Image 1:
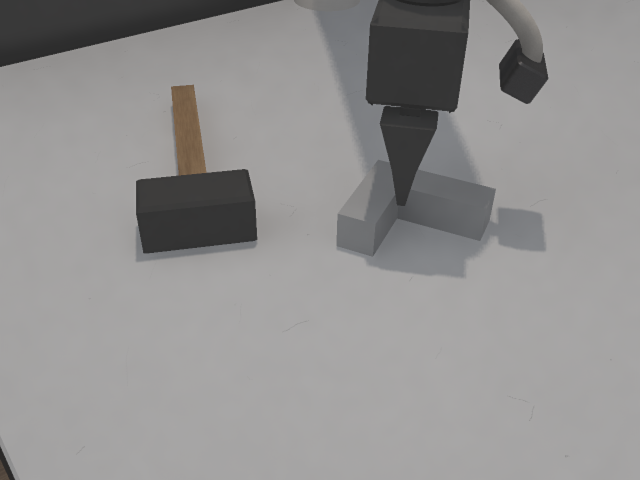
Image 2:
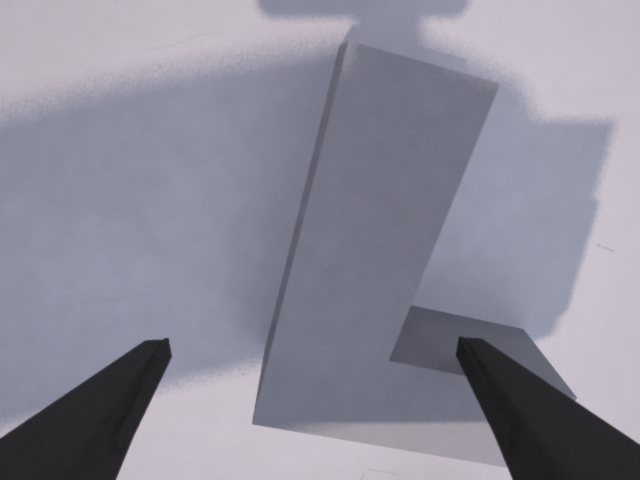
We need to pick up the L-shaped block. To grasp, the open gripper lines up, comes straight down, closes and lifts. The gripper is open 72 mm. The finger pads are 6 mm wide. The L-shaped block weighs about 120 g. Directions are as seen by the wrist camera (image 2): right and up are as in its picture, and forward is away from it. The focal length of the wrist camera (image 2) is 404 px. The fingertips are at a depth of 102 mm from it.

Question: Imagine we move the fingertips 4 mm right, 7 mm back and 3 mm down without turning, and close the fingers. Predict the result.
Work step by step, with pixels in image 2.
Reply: Open fingertips: [174, 369] and [482, 367]
Their height above the table: 36 mm
Way in: clear.
Between the pads: nothing. They close 6 mm short of it.
Answer: The fingers miss it, and close on air.

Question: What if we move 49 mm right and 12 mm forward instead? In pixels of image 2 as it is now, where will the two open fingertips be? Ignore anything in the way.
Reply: [360, 335] and [615, 334]

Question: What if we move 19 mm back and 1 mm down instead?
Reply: [137, 374] and [487, 372]
